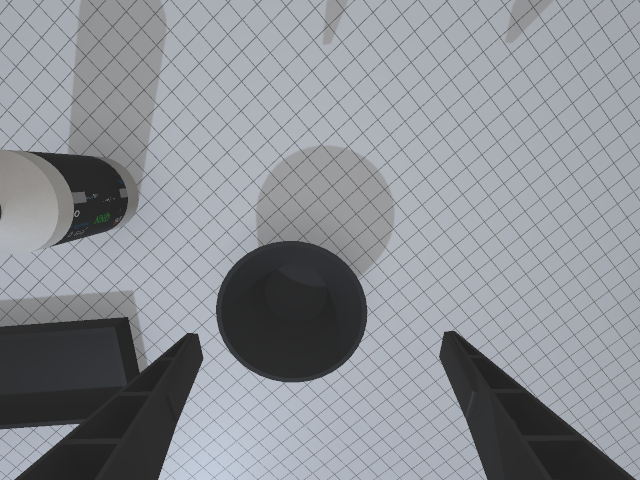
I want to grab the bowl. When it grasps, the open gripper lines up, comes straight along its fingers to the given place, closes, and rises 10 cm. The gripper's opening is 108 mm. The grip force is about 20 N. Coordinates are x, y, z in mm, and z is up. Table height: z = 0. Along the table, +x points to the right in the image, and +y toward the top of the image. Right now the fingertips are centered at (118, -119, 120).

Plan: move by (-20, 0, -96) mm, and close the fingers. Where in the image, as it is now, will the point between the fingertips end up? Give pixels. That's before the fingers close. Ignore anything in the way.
(292, 278)

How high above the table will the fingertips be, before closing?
24 mm

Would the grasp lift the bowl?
Yes
